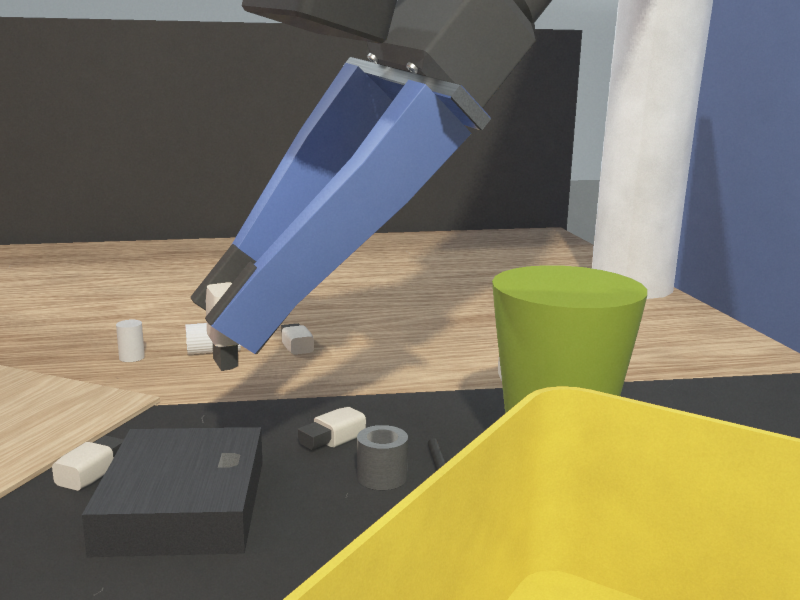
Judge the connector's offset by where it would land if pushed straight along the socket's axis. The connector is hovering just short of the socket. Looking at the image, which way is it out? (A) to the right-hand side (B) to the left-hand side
A
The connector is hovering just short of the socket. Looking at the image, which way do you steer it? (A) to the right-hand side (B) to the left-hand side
B
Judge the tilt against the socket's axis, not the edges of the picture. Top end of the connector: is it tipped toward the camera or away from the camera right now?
toward
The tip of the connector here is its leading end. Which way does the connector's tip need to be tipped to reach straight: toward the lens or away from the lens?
Toward the lens, by 4°.
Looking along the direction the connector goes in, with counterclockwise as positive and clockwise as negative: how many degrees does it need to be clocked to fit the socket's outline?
-24°
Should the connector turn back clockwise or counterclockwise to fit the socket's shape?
clockwise
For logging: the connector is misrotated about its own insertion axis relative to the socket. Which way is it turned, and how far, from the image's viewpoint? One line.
counterclockwise 24 degrees
